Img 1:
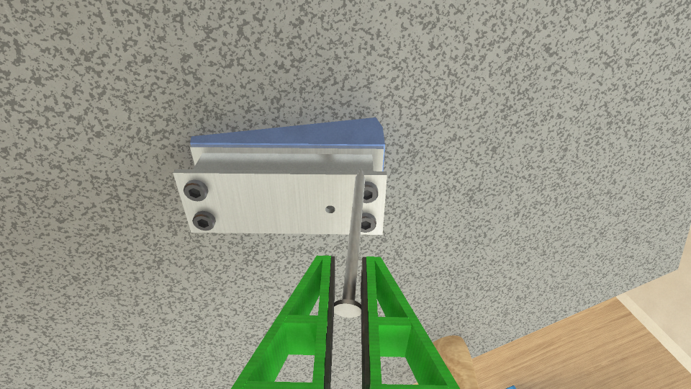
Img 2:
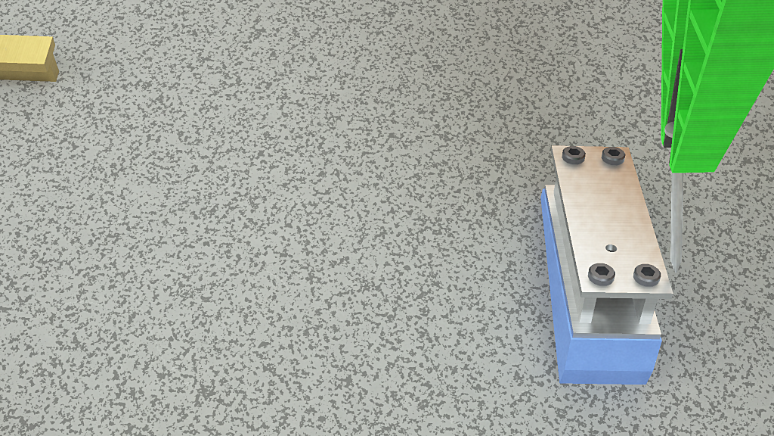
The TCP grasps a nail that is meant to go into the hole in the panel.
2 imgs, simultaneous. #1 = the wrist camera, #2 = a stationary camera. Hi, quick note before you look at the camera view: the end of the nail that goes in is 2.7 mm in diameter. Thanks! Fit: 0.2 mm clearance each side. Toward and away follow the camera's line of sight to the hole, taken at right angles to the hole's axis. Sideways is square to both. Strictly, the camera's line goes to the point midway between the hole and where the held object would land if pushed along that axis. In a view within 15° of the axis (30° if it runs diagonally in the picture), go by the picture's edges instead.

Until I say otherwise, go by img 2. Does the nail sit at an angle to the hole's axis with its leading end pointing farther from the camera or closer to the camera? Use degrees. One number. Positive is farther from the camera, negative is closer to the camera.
-1
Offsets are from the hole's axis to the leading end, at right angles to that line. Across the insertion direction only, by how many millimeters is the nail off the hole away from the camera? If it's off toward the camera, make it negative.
-3 mm
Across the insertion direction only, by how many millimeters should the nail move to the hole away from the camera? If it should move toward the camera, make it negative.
+3 mm
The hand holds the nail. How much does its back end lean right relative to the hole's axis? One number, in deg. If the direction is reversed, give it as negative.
-11
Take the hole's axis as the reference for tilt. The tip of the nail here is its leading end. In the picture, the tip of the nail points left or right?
right
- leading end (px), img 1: [361, 168]
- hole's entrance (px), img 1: [330, 209]
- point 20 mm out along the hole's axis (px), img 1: [326, 258]
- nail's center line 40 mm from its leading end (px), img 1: [348, 300]
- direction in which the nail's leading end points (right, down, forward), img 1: [0.09, -0.72, 0.68]
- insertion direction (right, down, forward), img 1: [0.02, -0.59, 0.80]
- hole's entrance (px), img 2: [611, 248]
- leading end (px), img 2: [675, 272]
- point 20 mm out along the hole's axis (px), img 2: [625, 187]
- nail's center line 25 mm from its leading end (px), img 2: [677, 190]
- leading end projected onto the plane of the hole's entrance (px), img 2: [675, 273]
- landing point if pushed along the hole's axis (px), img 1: [361, 168]
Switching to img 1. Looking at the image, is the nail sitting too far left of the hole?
No
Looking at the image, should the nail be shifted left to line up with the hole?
Yes
